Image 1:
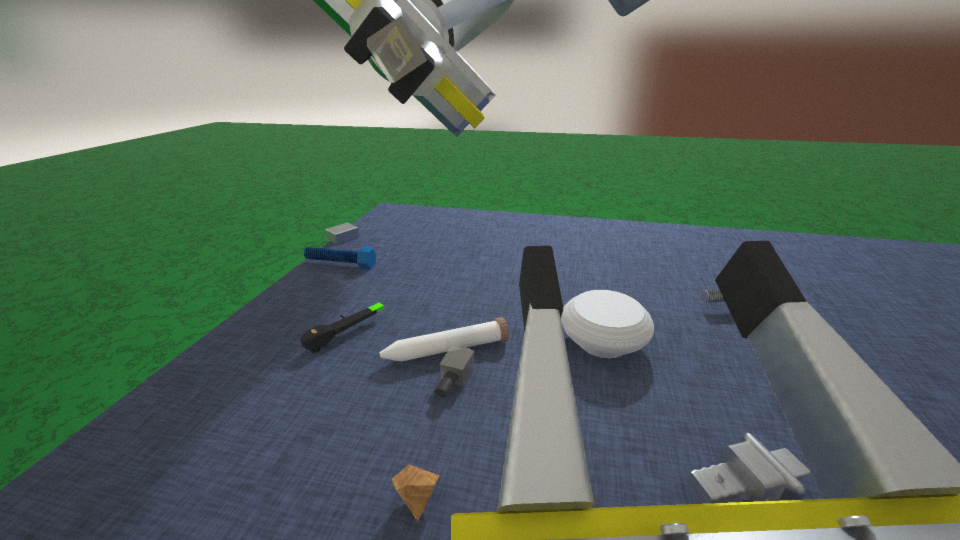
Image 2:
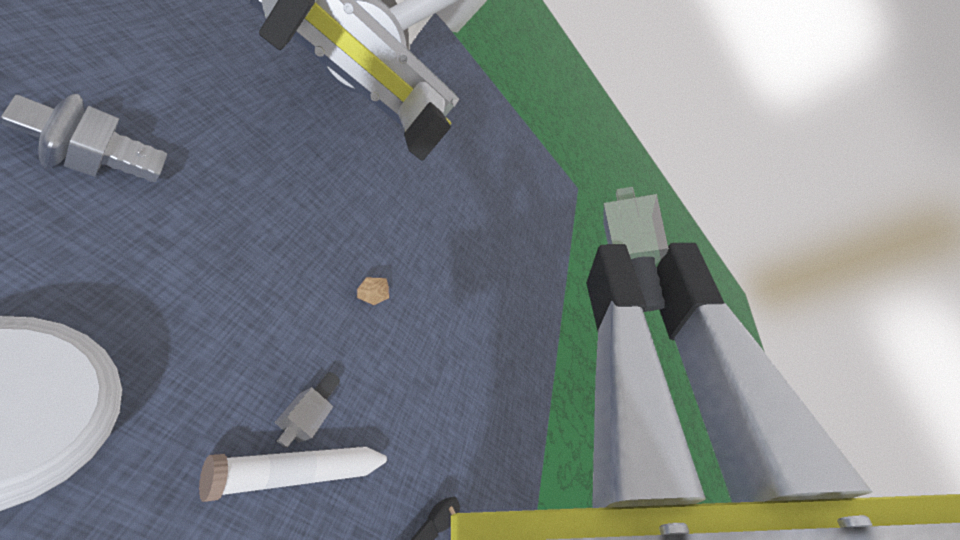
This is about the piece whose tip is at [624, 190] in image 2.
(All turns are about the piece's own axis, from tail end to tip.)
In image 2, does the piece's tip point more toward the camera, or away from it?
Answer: Away

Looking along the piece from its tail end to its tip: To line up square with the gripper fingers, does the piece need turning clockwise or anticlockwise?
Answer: Clockwise

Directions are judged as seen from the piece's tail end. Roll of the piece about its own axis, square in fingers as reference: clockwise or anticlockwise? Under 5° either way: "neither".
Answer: Anticlockwise
